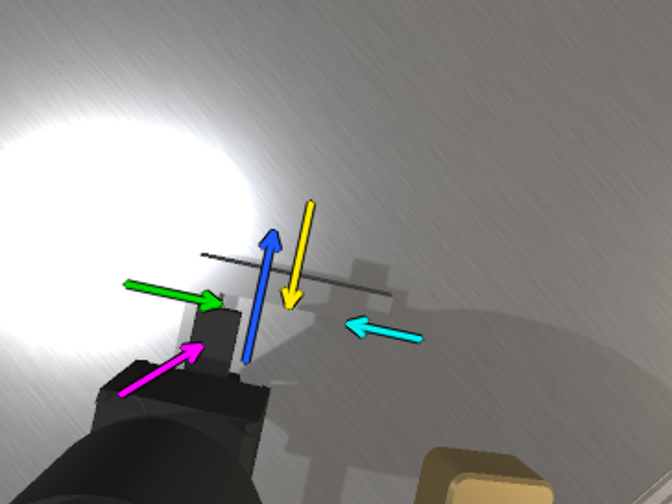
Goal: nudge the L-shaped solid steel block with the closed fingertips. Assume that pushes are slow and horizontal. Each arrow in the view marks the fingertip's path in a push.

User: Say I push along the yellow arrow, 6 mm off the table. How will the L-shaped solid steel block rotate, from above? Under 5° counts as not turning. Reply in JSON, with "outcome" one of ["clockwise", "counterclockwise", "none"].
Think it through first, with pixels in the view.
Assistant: The push goes from [311, 203] to [288, 306].
In the view, it goes mostly down.
The center of mass is at [256, 309].
The push's line passes right of the center of mass.
Pushing down, right of the center of mass, turns it clockwise.
Answer: {"outcome": "clockwise"}
